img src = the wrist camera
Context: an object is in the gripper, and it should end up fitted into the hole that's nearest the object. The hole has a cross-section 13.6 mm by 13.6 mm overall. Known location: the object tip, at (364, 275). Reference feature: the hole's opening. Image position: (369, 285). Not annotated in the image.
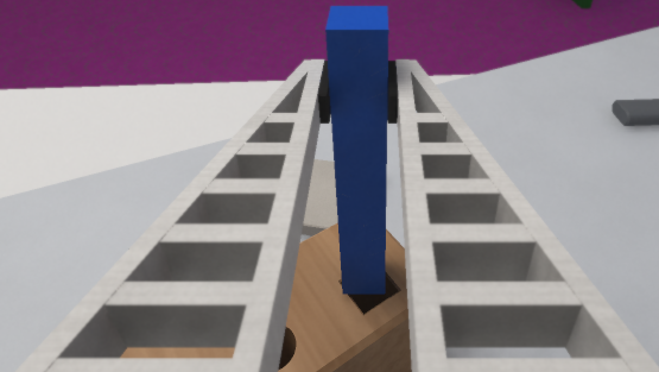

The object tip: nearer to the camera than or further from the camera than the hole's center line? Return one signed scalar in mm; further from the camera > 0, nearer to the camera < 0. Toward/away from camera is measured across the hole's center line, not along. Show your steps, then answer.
Lower end at (364, 275), hole at (369, 285)
Gap along the axis ≈ 1.4 mm
Pushed straight in, it lands at (364, 278)
Its miss has a component of 7.5 px further from the camera
Scale that way ≈ 2.72 px/mm
Offset = 7.5 / 2.72 = 2.8 mm
Final answer: 2.8

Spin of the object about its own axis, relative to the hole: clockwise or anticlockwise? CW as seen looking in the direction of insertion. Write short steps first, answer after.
Across its lower end, its midline runs from (343, 275) to (384, 275)
Matched to the hole, that would run from (347, 286) to (380, 265)
So it's rolled about 36° clockwise
Final answer: Clockwise

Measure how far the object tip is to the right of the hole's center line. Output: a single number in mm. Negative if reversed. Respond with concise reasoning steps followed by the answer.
Lower end at (364, 275), hole at (369, 285)
Gap along the axis ≈ 1.4 mm
Pushed straight in, it lands at (364, 278)
Its miss has a component of 4.9 px to the left
Scale that way ≈ 3.07 px/mm
Offset = 4.9 / 3.07 = 1.6 mm
Final answer: -1.6

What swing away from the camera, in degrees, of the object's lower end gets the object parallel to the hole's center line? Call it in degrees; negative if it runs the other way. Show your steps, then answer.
If it were straight, the object would be seen about 36° from end-on
It's seen about 36° from end-on
Its top leans 36 - 36 = 0°
Final answer: 0

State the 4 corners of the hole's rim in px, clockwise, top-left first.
(340, 281), (374, 260), (398, 289), (363, 313)

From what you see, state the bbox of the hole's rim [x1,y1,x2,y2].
[340, 260, 398, 313]

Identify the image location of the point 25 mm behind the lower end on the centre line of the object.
(363, 222)

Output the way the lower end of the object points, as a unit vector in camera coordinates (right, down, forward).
[0.00, 0.85, 0.53]

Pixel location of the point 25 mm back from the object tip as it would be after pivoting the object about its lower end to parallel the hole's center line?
(363, 222)

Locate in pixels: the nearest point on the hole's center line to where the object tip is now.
(369, 282)
